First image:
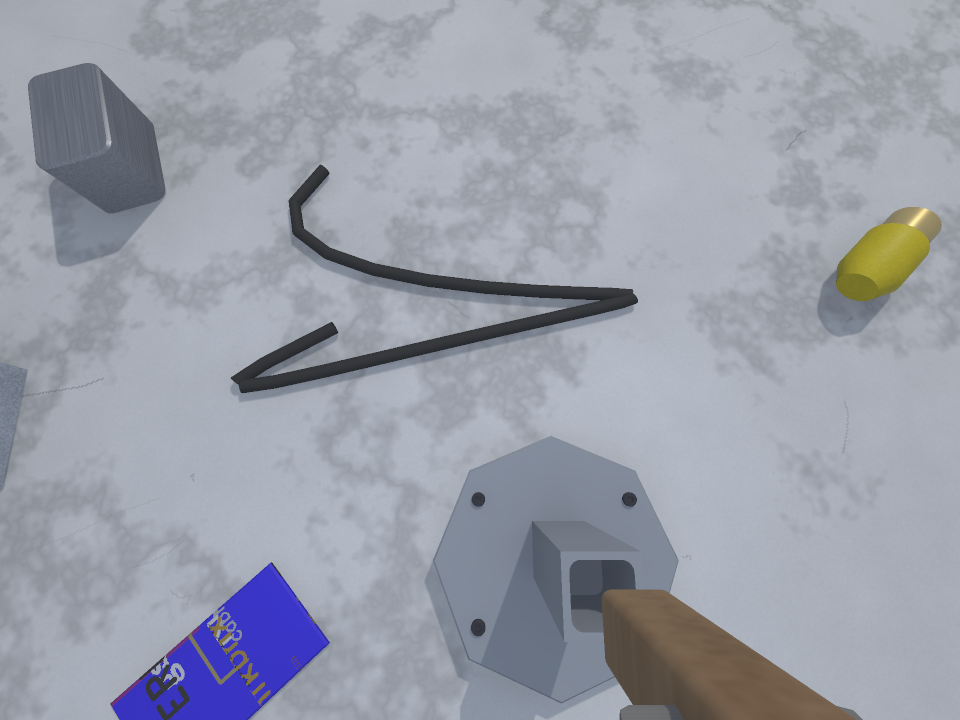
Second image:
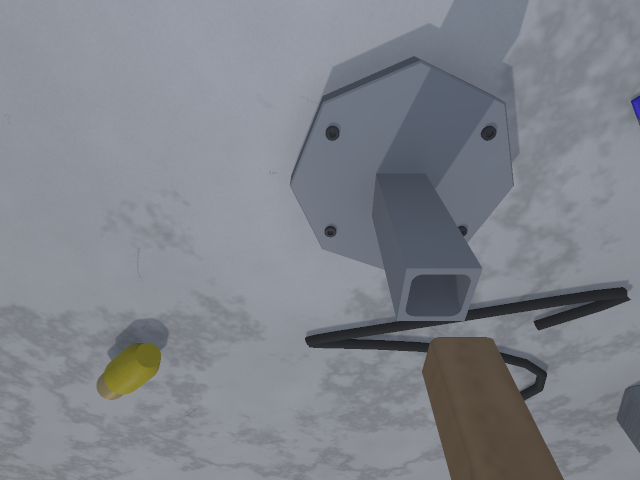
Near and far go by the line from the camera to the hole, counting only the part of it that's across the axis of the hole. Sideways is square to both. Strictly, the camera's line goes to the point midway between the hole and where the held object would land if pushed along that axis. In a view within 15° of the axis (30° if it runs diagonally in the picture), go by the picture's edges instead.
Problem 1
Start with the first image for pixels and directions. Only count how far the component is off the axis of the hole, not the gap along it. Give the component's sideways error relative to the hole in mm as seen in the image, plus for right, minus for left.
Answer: +1.0 mm
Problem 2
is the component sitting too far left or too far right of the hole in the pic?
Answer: too far right
